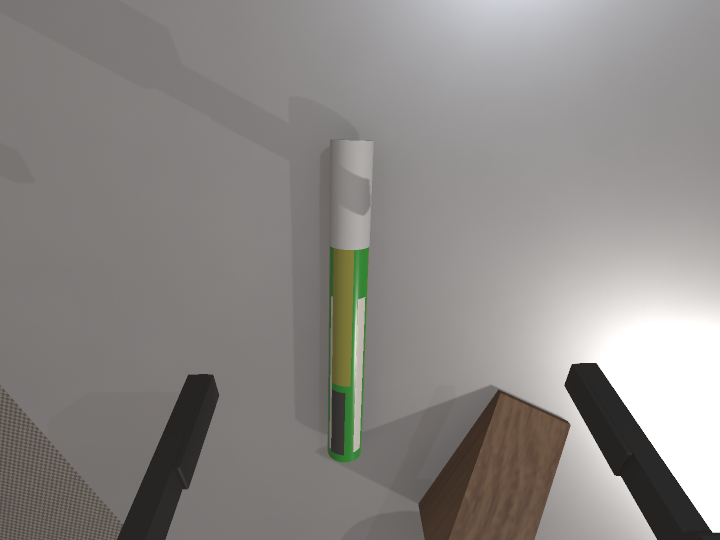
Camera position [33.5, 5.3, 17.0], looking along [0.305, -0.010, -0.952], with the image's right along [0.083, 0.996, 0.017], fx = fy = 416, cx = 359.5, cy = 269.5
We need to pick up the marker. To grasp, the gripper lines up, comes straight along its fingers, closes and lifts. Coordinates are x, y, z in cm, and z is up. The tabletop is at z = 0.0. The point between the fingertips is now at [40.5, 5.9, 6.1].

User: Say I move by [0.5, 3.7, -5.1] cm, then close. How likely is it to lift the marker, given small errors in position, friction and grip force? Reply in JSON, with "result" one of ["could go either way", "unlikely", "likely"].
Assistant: {"result": "unlikely"}
